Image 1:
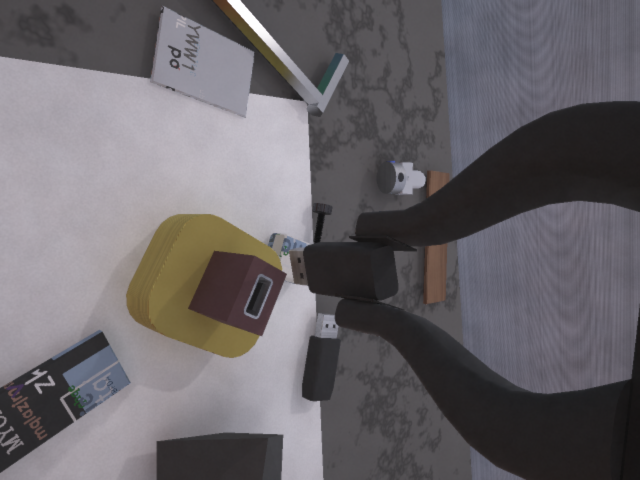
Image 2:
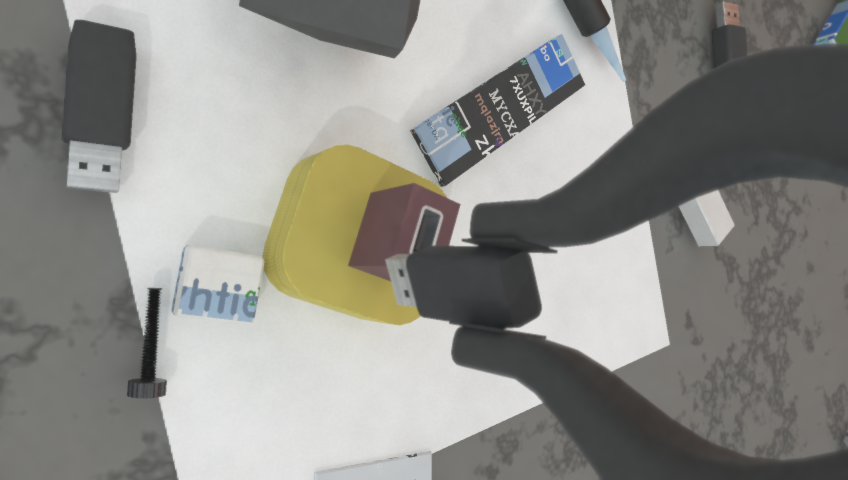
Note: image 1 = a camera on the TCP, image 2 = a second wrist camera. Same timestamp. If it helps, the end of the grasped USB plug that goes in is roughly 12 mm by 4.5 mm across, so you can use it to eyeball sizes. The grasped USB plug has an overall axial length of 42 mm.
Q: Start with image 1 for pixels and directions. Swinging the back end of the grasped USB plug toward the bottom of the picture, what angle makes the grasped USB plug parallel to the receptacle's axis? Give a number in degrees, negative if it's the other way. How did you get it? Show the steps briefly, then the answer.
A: Tip at x=296, y=265
30 mm back along its center line: x=354, y=270
If it were straight, that would be at x=361, y=274
The difference has a component of 2.3 px toward the top of the picture
At about 3.41 px/mm, that's 2.3 / 3.41 = 0.7 mm
Its back end leans asin(0.7 / 30) = 1° that way, so its tip points toward the bottom of the picture
So: 1

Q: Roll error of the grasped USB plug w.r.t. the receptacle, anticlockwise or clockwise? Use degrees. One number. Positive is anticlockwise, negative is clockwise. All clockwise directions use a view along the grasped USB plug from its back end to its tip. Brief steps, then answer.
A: Across its tip, its midline runs from x=293, y=248 to x=299, y=282
Matched to the receptacle, that would run from x=302, y=249 to x=289, y=281
So it's rolled about 37° anticlockwise
So: 37

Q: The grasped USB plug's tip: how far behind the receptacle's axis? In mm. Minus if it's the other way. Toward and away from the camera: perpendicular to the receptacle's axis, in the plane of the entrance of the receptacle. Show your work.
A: Image 1: tip at x=296, y=265, receptacle at x=258, y=296
Image 2: tip at x=397, y=279, receptacle at x=426, y=233
Let g be the gap along the axis, d the offset away from image 1's camera, and s the offset downward in image 1
s ≈ -12.5 mm
In image 1 it looks 10.0 mm out along the axis: 0.6 g + 0.8 d + 0.05 s = 10.0
In image 2 it looks -8.0 mm out along the axis: 0.52 g - 0.84 d + 0.14 s = -8.0
Solving: g = 4.3 mm, d = 10.1 mm
So: 10.1

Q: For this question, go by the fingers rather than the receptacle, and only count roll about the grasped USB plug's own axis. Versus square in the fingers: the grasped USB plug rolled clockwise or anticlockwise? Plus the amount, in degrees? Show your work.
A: Across its tip, its midline runs from x=293, y=248 to x=299, y=282
Square in the fingers, that would run from x=300, y=249 to x=292, y=282
So it's rolled about 29° anticlockwise
So: Anticlockwise, 29°

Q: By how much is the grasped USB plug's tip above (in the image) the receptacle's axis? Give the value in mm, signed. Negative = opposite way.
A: 12.5

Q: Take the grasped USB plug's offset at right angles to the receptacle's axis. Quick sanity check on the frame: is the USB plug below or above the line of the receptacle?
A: Above

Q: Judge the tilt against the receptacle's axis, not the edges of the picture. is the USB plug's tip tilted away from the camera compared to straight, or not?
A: yes

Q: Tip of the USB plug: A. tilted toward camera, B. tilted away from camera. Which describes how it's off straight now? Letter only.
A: B
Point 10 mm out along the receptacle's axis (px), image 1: x=276, y=300
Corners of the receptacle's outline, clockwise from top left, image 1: x=260, y=275, x=271, y=281, x=256, y=317, x=245, y=311
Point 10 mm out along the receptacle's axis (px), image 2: x=447, y=232
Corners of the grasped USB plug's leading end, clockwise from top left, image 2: x=384, y=259, x=398, y=253, x=410, y=298, x=396, y=304
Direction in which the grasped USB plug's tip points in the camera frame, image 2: [-0.60, 0.00, 0.80]
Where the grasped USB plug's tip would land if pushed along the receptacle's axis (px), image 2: x=389, y=278
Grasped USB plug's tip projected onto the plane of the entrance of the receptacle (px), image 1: x=288, y=264

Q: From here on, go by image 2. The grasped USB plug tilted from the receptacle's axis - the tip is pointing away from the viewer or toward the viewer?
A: Toward

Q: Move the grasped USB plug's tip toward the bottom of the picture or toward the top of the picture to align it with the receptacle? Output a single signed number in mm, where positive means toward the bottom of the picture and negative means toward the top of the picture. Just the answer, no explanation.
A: -11.4

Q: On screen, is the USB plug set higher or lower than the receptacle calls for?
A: lower
